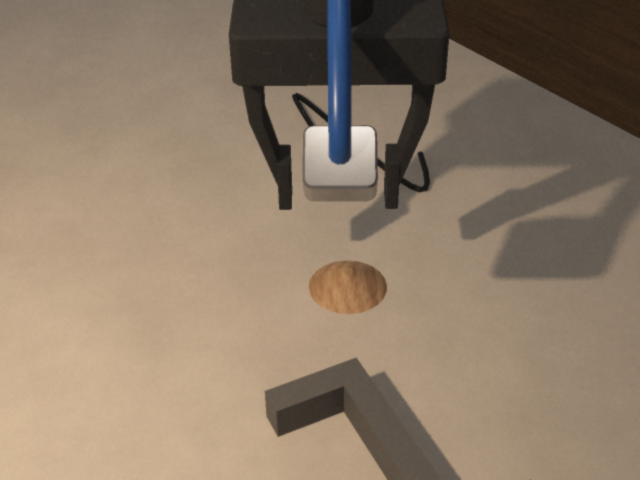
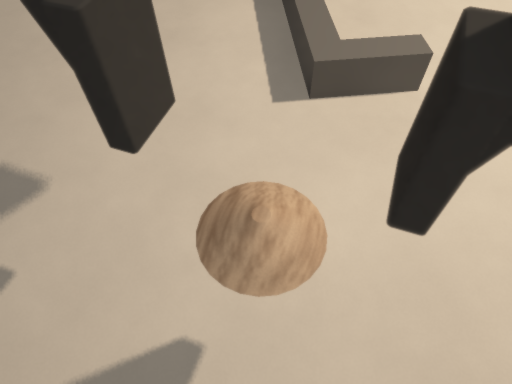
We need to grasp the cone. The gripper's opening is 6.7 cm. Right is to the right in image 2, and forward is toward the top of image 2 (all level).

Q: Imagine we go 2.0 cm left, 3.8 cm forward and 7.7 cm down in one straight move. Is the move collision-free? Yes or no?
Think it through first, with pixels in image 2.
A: Path of the gripper's tip: (267, 155) to (222, 201)
Height above the table: 7.2 cm to -0.5 cm
After 7.2 cm, a finger hits the cone at (294, 231).
Answer: No
